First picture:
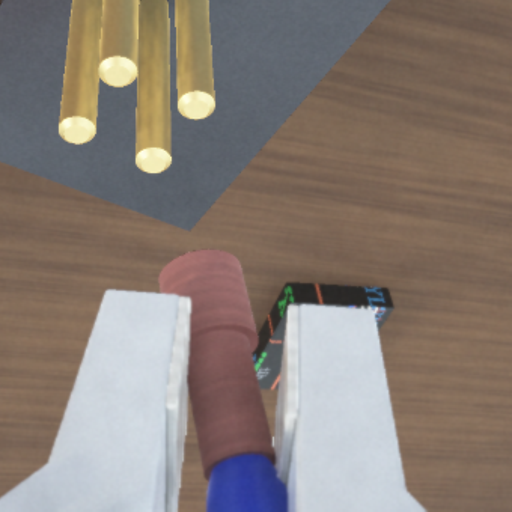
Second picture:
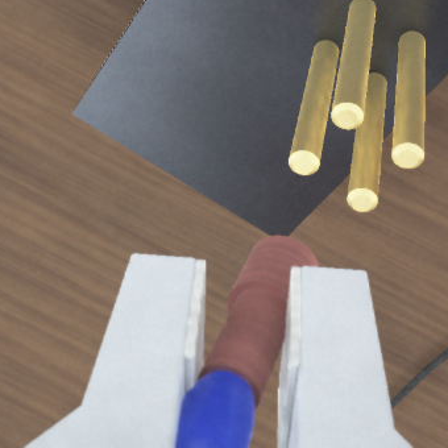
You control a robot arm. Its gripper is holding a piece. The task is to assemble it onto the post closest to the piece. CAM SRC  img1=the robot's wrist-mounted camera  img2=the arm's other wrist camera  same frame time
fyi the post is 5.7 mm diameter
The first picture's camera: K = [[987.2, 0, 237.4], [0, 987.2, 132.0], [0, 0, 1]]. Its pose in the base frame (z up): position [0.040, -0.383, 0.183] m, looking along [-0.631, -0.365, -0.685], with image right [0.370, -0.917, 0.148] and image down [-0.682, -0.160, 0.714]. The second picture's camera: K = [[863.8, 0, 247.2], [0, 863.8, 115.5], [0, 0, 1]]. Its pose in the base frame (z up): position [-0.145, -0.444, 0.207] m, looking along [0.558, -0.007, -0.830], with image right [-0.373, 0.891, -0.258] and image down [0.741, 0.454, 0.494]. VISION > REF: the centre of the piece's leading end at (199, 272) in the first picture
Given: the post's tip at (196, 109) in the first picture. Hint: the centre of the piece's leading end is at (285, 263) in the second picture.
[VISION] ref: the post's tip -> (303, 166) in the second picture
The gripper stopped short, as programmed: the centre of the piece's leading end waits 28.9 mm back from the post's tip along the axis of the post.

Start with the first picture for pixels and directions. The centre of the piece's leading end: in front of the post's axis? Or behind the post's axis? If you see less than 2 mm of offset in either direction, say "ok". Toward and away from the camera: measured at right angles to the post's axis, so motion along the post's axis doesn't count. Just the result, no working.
Behind
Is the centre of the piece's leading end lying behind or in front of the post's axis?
Behind
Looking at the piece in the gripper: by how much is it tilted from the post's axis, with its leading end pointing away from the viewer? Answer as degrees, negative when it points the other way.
-5.3
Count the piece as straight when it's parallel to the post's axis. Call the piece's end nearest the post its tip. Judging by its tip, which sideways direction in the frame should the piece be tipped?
Right
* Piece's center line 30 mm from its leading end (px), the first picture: (245, 493)
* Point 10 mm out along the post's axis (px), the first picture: (198, 155)
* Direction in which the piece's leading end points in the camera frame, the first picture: [-0.20, -0.73, 0.65]
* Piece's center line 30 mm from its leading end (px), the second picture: (220, 408)
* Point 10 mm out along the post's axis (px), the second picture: (296, 200)
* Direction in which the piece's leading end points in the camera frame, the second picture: [0.31, -0.46, 0.84]
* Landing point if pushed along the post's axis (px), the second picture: (307, 153)
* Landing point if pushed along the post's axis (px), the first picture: (193, 124)
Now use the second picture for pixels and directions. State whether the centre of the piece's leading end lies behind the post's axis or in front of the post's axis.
In front
